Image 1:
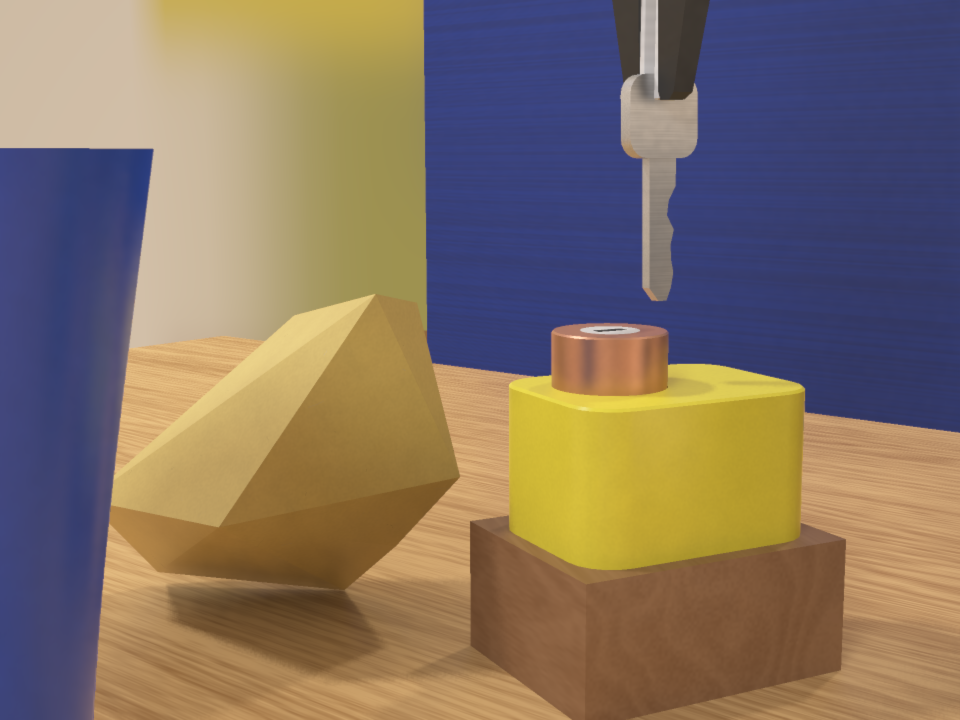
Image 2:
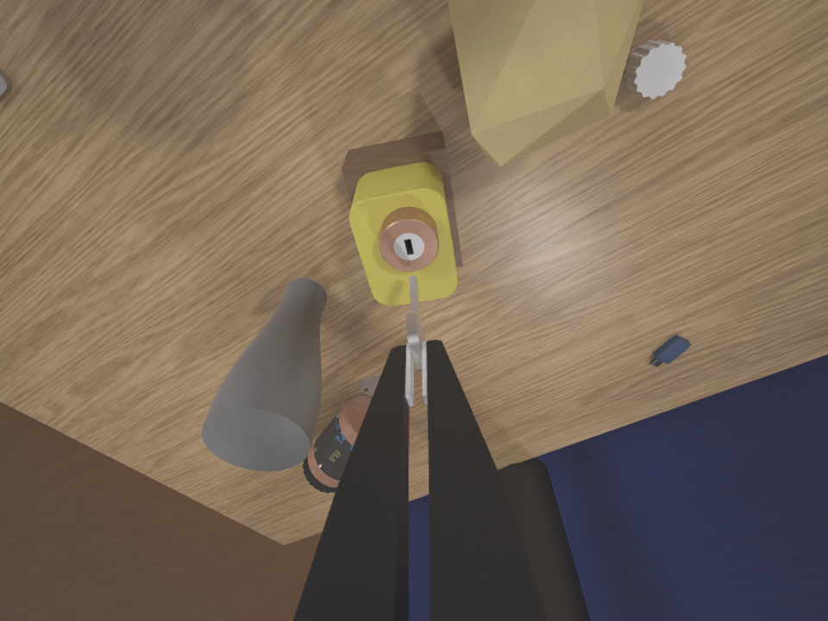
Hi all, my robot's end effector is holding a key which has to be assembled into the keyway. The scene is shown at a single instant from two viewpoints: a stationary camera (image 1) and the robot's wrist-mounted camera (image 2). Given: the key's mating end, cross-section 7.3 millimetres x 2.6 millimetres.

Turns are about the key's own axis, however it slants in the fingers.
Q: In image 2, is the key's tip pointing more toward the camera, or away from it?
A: away
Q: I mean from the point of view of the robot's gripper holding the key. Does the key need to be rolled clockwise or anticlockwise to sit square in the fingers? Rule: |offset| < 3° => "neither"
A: neither
